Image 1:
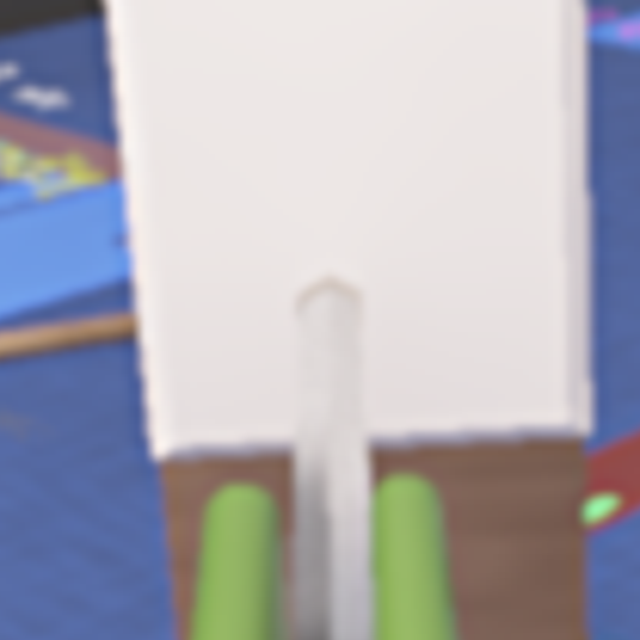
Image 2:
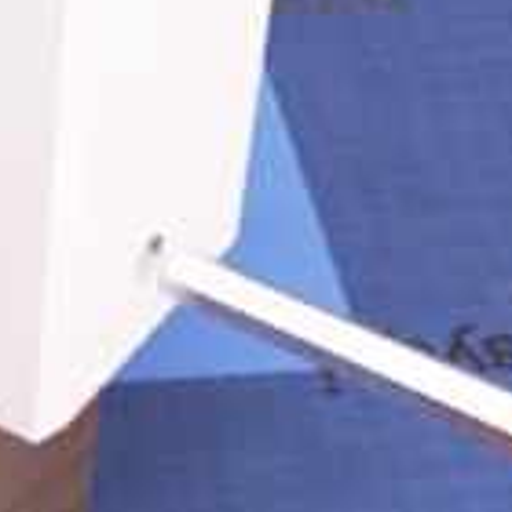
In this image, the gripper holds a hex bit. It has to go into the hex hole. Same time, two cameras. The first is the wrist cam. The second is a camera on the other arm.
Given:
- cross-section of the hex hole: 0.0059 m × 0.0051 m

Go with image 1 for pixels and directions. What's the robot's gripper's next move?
It's lined up and straight, so guide it straight in.
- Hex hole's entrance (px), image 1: (330, 310)
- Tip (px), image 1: (331, 319)
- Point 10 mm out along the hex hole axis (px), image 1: (331, 355)
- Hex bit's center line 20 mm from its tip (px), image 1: (332, 418)
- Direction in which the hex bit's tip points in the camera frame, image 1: [-0.03, -0.38, 0.92]
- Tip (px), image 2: (170, 268)
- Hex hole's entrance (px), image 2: (148, 259)
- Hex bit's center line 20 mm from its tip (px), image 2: (370, 358)
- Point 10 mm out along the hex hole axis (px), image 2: (246, 303)
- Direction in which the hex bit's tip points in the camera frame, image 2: [-0.81, -0.41, 0.42]
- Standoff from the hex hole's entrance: 2.2 mm
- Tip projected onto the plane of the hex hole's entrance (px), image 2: (149, 259)
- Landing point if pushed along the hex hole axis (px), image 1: (330, 309)
